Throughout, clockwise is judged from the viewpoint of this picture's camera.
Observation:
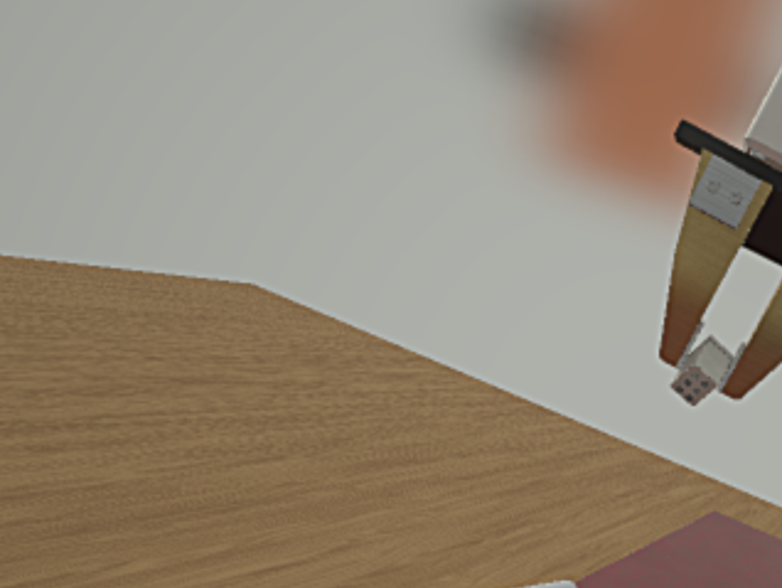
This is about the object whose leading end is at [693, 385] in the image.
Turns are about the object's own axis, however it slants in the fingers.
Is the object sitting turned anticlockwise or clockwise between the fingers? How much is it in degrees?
Clockwise, 16°
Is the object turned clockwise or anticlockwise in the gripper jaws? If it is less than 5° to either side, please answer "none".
Clockwise
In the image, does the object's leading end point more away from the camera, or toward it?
Toward
